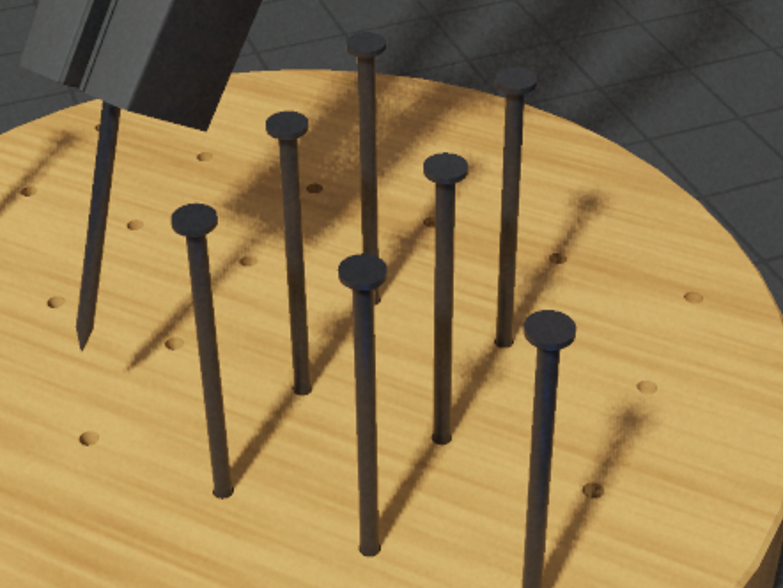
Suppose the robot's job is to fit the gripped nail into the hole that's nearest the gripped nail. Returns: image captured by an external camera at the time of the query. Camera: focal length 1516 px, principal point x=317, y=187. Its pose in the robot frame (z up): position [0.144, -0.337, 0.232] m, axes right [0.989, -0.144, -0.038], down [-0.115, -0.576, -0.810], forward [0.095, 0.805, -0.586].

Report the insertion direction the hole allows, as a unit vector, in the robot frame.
[0.00, 0.00, -1.00]

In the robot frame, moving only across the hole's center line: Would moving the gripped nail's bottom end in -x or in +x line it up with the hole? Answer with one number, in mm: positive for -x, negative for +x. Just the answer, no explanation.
+0.7

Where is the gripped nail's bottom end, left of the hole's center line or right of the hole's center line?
right

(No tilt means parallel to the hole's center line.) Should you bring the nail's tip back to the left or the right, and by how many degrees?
The right, 14°

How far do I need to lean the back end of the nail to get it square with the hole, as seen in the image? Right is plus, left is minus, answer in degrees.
-14°

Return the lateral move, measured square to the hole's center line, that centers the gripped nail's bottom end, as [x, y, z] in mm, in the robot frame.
[-0.7, -5.8, 0.0]

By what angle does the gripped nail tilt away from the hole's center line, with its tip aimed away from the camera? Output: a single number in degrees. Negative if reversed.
-9

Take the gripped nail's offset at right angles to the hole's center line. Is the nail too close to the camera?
No.

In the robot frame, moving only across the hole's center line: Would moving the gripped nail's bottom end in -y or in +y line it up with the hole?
-y

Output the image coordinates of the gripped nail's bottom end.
x=81, y=350

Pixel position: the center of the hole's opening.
x=89, y=438

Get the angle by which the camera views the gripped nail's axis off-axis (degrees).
60°

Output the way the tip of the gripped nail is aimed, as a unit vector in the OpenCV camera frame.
[-0.17, 0.90, 0.39]

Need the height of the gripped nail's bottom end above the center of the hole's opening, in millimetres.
13.6 mm

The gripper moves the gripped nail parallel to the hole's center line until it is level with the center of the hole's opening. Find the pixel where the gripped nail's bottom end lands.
x=92, y=412

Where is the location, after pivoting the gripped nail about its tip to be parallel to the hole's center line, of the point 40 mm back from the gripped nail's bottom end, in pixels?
x=46, y=142

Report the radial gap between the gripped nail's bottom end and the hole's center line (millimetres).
5.9 mm
